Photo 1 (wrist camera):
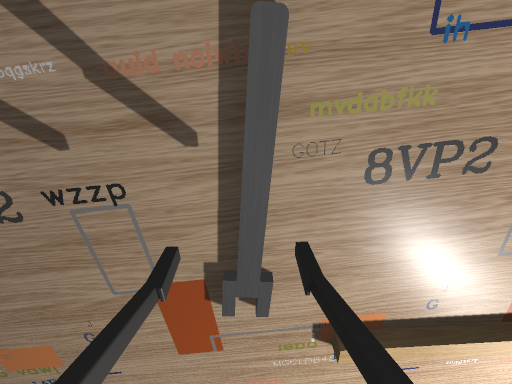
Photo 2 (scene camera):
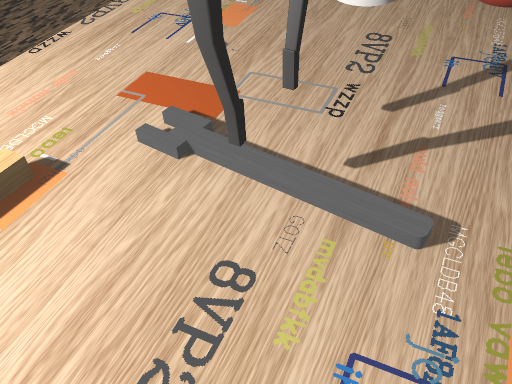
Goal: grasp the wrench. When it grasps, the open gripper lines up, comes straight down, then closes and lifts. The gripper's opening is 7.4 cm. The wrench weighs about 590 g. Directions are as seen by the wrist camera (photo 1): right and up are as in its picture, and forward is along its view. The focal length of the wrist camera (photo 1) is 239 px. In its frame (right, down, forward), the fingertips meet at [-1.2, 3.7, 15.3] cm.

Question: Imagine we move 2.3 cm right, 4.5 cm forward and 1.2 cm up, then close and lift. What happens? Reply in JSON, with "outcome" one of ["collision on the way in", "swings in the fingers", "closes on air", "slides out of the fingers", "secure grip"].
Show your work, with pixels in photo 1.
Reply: Open fingertips: [225, 223] and [314, 220]
Their height above the table: 0.6 cm
Way in: clear.
The fingers overlap it by 0.7 cm from their tips.
Width at the pads: 2.1 cm
Once gripped, the pads press on it head-on.
Weight: about 590 g
Center of mass: [253, 215], 0.8 cm horizontally from the middle of where it's gripped
The pads can hold that.
Answer: {"outcome": "secure grip"}

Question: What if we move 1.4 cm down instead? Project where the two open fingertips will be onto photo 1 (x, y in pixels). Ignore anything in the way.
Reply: [179, 274] and [294, 270]

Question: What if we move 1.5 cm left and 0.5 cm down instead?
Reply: [156, 259] and [272, 255]

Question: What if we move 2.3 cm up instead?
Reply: [179, 216] and [294, 212]

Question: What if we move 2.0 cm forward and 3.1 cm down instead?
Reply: [188, 287] and [290, 283]

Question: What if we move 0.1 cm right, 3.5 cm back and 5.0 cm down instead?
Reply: [159, 373] and [308, 365]

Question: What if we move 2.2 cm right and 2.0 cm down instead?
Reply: [214, 284] and [329, 279]

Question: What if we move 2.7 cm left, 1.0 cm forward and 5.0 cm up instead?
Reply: [145, 175] and [253, 171]
